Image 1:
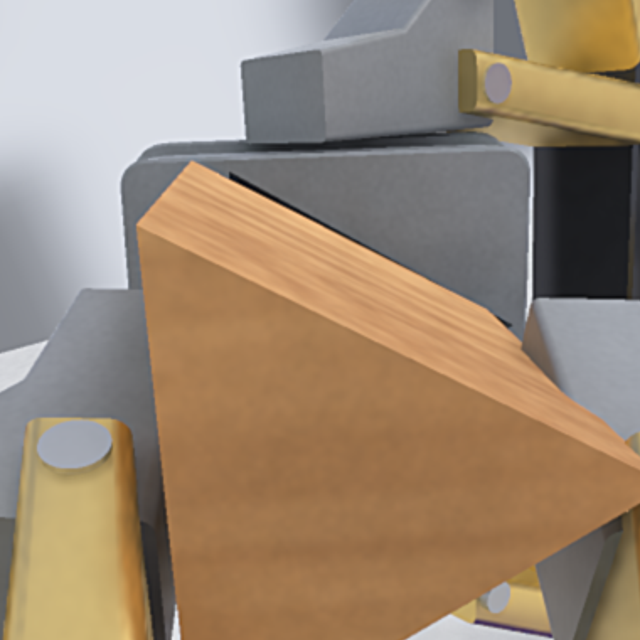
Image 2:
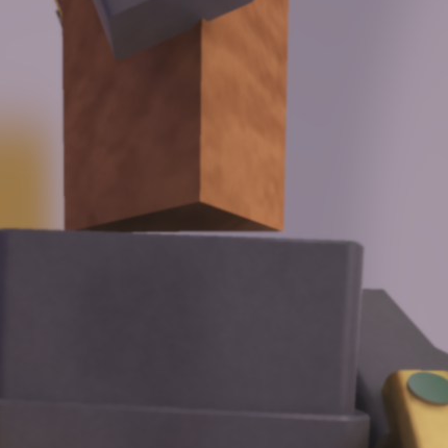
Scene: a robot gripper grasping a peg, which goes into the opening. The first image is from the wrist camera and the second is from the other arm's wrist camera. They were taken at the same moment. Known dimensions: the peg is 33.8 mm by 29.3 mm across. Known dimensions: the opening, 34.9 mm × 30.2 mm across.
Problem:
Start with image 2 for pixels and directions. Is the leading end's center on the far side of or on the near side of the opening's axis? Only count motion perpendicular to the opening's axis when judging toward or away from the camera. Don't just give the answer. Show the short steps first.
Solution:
Leading end at [180, 224], opening at [164, 257]
Gap along the axis ≈ 5.0 mm
Pushed straight in, it lands at [178, 260]
Its miss has a component of 2.5 px to the far side
Scale that way ≈ 0.79 px/mm
Offset = 2.5 / 0.79 = 3.2 mm
Final answer: Far side
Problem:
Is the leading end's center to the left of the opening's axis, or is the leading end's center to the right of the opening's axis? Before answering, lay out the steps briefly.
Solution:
Leading end at [180, 224], opening at [164, 257]
Gap along the axis ≈ 5.0 mm
Pushed straight in, it lands at [178, 260]
Its miss has a component of 14.0 px right
Scale that way ≈ 7.38 px/mm
Offset = 14.0 / 7.38 = 1.9 mm
Final answer: Right
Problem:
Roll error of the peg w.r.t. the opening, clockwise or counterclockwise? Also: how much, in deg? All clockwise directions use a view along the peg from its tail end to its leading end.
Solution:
Counterclockwise, 1°
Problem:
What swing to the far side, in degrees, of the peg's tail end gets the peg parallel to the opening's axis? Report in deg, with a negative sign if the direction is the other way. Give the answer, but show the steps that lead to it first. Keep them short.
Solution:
Leading end at [180, 224]
20 mm back along its center line: [181, 74]
If it were straight, that would be at [187, 76]
The difference has a component of 2.5 px to the near side
At about 3.04 px/mm, that's 2.5 / 3.04 = 0.8 mm
Its tail end leans asin(0.8 / 20) = 2° that way, so its leading end points to the far side
Final answer: 2
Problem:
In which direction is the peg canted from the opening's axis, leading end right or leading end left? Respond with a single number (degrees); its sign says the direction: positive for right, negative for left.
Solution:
2
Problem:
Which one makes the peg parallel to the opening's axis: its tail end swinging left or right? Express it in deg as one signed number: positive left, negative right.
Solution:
-2
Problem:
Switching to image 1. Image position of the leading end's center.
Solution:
[300, 321]
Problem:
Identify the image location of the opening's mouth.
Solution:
[328, 331]
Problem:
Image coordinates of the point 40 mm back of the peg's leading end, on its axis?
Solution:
[327, 464]
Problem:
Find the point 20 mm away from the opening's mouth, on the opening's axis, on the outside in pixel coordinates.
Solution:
[336, 375]
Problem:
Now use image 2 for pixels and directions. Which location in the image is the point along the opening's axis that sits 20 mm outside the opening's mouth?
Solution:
[171, 104]
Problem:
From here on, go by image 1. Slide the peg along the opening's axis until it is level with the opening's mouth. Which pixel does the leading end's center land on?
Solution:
[300, 313]
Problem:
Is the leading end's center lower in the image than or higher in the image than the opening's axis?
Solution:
Higher
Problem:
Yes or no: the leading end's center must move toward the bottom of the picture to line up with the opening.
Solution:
Yes
